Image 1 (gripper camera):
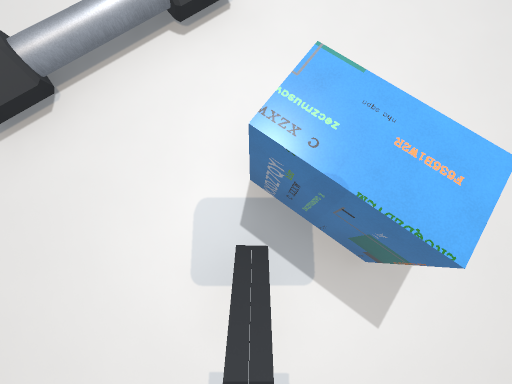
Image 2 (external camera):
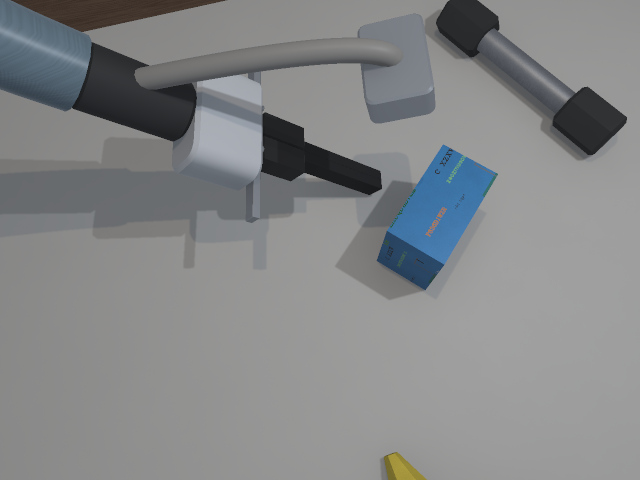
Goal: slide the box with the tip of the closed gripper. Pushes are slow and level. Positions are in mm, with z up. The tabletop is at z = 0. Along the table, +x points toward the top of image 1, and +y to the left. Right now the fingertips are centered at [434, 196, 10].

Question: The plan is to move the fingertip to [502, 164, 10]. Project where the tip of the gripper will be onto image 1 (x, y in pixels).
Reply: [302, 142]

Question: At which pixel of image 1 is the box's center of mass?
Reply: [346, 171]

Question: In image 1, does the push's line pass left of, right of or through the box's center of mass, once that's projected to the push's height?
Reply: Left of it

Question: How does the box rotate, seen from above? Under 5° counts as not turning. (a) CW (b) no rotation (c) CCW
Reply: a

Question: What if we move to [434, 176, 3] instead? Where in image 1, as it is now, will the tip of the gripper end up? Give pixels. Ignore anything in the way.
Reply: [286, 253]

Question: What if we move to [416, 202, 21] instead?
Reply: [240, 291]

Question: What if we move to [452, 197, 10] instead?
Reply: [250, 221]

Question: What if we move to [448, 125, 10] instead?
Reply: [375, 228]
